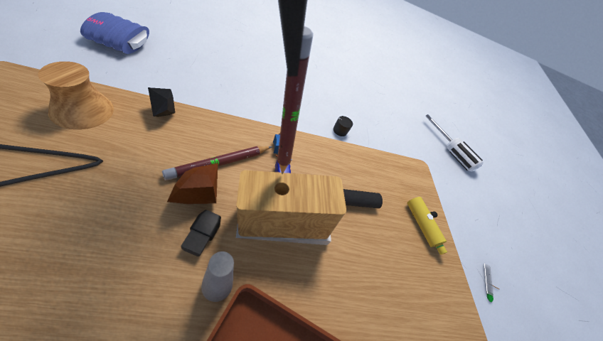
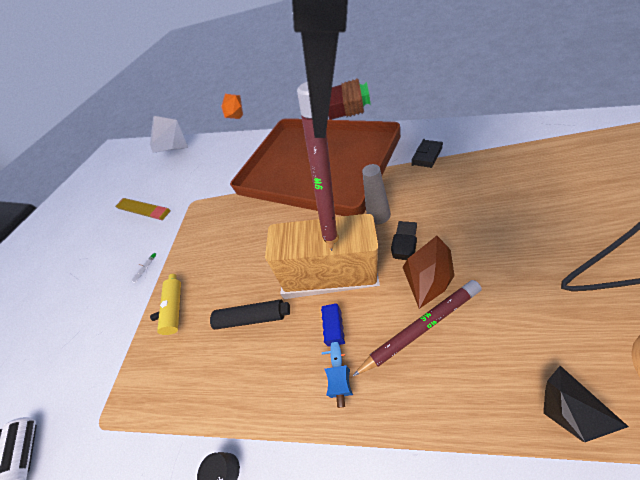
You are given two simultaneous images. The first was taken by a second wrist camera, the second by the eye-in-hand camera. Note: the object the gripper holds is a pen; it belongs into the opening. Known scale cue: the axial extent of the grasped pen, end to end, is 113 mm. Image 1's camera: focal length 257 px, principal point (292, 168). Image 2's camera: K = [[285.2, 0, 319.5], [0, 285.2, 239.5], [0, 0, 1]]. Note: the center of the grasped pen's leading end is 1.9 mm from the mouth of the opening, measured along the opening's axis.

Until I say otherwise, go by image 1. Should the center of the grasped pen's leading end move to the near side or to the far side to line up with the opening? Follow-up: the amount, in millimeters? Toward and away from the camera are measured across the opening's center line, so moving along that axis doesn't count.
near side, 13 mm

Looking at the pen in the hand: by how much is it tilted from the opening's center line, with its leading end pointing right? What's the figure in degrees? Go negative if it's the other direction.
2

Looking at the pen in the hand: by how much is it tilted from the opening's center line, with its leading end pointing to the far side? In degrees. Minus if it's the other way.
1

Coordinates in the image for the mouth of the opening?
(281, 188)

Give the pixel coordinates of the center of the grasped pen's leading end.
(282, 173)

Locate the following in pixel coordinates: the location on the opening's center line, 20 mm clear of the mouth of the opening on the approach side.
(285, 174)

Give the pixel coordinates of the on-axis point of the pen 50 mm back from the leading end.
(288, 130)

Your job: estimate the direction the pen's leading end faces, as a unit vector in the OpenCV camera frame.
[-0.11, 0.57, 0.81]

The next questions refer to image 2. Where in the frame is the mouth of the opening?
(331, 237)

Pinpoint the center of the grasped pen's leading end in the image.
(331, 250)

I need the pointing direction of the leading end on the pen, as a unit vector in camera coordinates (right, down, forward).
[0.11, 0.60, 0.79]

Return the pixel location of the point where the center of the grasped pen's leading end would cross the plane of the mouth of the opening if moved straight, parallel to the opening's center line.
(331, 251)

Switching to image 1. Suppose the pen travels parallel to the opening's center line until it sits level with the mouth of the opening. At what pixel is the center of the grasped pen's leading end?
(282, 175)

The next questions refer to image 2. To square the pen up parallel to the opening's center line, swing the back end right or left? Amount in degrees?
left, 2°
